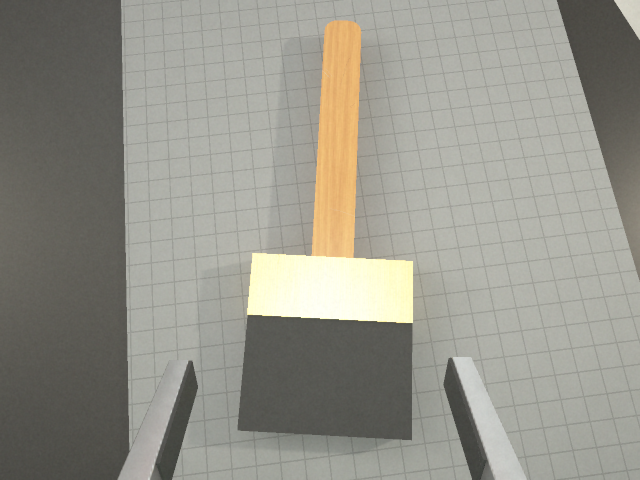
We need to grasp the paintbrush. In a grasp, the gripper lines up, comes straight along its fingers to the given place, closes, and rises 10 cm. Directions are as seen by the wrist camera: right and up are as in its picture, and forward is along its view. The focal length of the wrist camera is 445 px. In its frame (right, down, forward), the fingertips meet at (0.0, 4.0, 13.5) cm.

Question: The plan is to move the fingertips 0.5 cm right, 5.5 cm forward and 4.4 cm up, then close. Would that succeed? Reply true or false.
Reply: false
